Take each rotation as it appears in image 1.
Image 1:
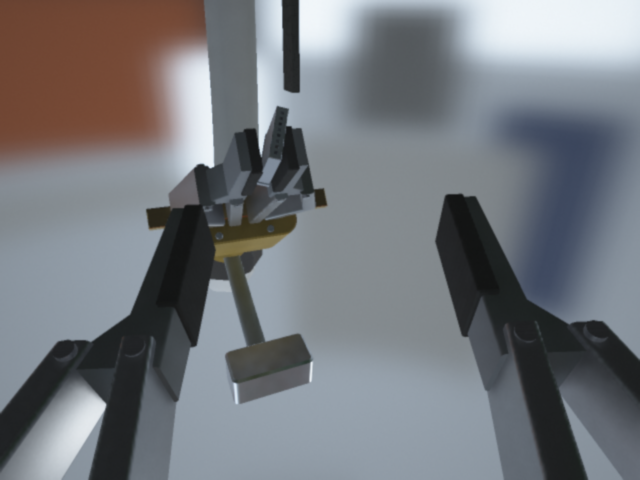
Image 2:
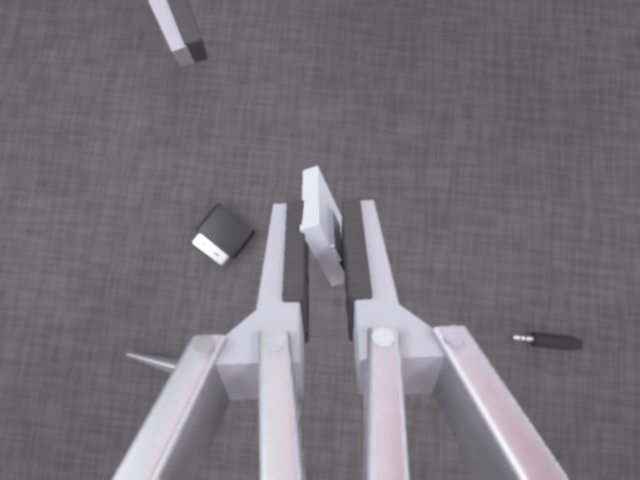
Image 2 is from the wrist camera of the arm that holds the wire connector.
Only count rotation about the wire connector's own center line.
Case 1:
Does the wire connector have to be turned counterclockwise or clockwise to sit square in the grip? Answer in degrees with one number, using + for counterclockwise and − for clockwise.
19
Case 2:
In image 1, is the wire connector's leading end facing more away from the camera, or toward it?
toward
